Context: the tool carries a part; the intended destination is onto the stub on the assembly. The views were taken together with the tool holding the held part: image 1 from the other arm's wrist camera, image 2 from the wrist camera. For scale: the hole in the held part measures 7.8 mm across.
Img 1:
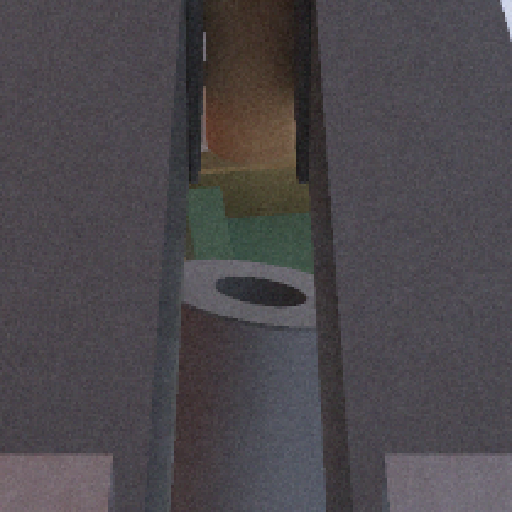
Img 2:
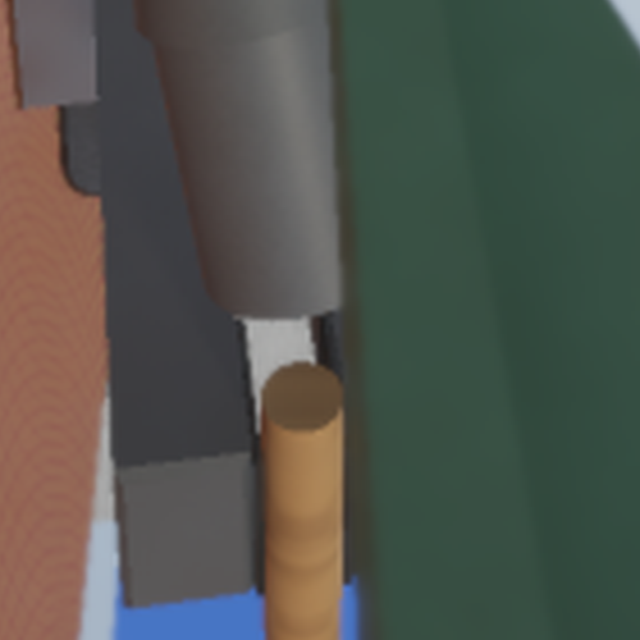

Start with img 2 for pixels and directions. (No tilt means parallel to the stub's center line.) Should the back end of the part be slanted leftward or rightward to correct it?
It should be slanted rightward.
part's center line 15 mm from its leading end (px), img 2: (270, 93)
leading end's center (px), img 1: (260, 291)
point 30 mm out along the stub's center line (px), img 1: (254, 445)
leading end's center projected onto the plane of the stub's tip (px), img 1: (259, 155)

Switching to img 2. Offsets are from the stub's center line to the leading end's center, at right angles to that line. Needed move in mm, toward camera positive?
2.5 mm
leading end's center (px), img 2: (305, 260)
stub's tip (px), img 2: (302, 396)
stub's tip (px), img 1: (250, 141)

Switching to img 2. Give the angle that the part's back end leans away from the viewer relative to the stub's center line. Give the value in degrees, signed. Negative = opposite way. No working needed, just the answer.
16

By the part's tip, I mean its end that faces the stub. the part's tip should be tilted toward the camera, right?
no
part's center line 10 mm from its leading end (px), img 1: (242, 408)
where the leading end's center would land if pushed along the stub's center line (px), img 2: (305, 371)
